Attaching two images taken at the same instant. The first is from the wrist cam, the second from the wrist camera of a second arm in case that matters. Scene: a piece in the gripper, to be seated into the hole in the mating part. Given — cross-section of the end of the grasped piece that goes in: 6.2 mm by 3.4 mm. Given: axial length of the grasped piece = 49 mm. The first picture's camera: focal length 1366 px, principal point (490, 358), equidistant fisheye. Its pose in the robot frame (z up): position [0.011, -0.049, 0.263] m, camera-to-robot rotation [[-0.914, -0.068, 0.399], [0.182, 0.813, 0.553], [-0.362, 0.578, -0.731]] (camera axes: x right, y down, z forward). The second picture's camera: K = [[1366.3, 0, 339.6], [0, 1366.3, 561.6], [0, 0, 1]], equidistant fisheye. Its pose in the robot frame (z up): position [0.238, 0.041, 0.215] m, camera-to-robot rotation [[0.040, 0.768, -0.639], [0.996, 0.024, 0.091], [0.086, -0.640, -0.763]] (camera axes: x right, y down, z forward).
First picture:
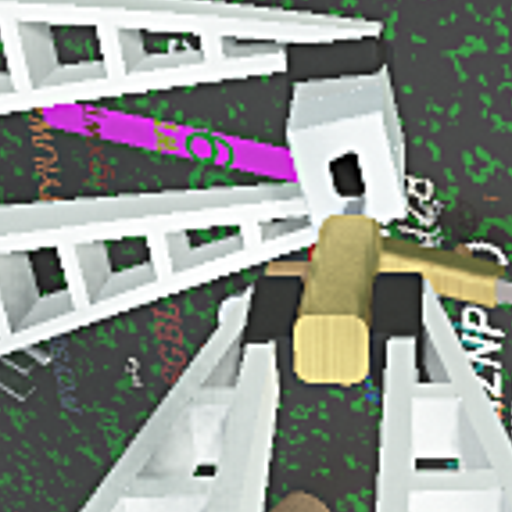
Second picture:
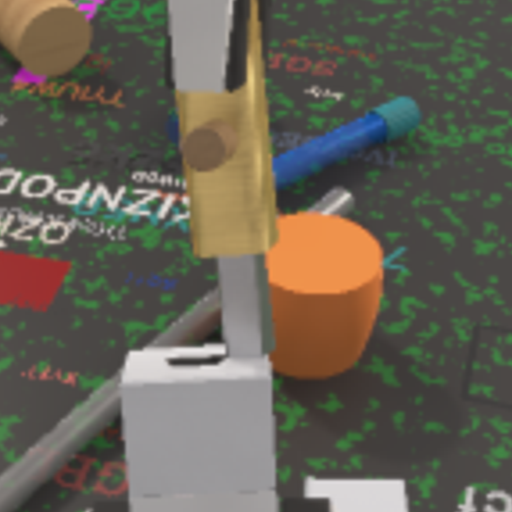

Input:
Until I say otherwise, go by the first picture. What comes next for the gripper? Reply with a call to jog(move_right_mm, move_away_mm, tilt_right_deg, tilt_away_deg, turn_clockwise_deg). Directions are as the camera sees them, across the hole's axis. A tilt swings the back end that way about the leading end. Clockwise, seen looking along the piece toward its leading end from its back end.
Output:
jog(-1.8, -6.0, 3, 3, -14)
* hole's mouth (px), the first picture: (346, 175)
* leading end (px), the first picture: (356, 214)
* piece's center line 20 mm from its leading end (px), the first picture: (347, 262)
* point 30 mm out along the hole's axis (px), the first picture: (341, 256)
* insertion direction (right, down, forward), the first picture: [-0.07, -0.48, 0.88]
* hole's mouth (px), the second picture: (196, 361)
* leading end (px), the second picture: (248, 353)
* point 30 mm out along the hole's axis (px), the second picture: (183, 112)
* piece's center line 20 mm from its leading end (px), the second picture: (231, 191)
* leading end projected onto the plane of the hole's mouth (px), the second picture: (248, 358)
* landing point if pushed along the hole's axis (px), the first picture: (356, 212)

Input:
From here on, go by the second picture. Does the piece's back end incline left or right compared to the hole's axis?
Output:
left

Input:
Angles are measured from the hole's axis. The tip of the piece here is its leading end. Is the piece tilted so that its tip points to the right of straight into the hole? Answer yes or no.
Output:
yes
